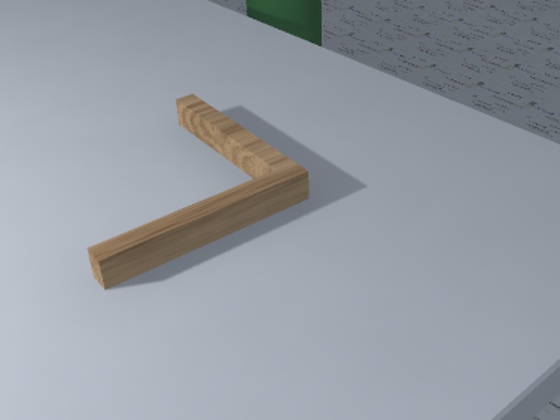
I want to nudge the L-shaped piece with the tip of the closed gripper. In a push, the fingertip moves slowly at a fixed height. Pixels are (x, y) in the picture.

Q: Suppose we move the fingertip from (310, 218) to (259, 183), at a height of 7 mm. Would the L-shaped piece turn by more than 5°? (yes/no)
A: yes
